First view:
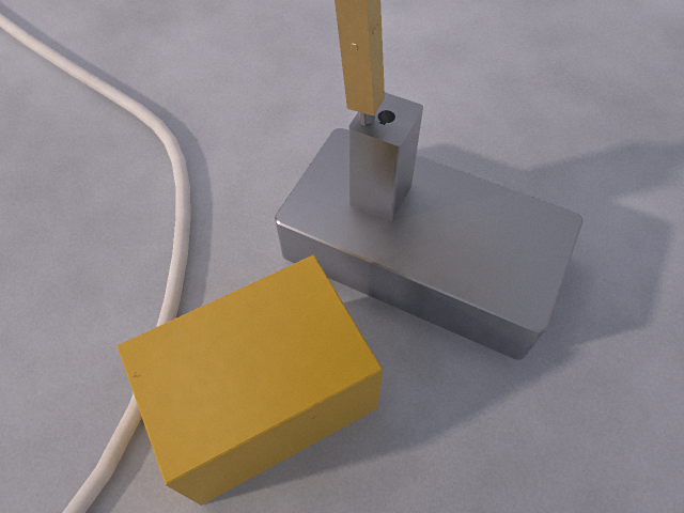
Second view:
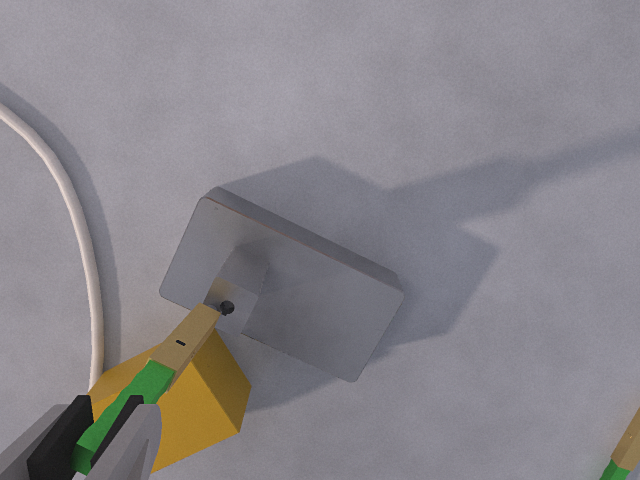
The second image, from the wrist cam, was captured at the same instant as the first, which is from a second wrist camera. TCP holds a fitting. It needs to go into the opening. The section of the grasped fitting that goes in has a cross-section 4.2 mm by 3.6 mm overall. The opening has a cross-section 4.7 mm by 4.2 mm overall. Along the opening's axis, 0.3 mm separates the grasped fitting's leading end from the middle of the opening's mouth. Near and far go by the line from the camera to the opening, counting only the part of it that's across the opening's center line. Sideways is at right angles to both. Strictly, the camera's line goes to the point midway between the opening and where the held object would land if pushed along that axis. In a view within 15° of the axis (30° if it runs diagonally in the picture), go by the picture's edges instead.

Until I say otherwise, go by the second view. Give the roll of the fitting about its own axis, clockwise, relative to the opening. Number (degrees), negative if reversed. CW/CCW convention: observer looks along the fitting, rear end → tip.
-1

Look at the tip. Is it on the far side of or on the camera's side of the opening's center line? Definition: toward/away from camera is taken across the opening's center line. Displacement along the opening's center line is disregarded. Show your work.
The second view: tip at [211, 310], opening at [227, 307]
The first view: tip at [367, 118], opening at [386, 116]
Let g be the gap along the axis, d the offset away from the second view's camera, and s the offset to the right in the second view
s ≈ -3.6 mm
In the second view it looks 2.7 mm out along the axis: 0.43 g + 0.9 d + 0.03 s = 2.7
In the first view it looks -0.7 mm out along the axis: 0.71 g - 0.66 d - 0.26 s = -0.7
Solving: g = 0.4 mm, d = 2.9 mm
=> Far side

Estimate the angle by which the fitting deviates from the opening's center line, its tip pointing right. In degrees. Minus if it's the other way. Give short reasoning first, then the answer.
Tip at [211, 310]
50 mm back along its center line: [132, 406]
If it were straight, that would be at [155, 415]
The difference has a component of 24.1 px left
At about 5.31 px/mm, that's 24.1 / 5.31 = 4.5 mm
Its rear end leans asin(4.5 / 50) = 5° that way, so its tip points right
=> 5

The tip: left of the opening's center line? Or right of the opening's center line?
Left
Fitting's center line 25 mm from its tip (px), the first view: [359, 24]
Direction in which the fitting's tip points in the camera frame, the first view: [0.10, 0.54, 0.84]
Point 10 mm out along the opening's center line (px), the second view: [220, 322]
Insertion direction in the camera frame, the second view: [0.01, -0.27, 0.96]
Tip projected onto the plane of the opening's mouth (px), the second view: [211, 310]
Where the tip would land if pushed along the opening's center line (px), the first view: [367, 119]
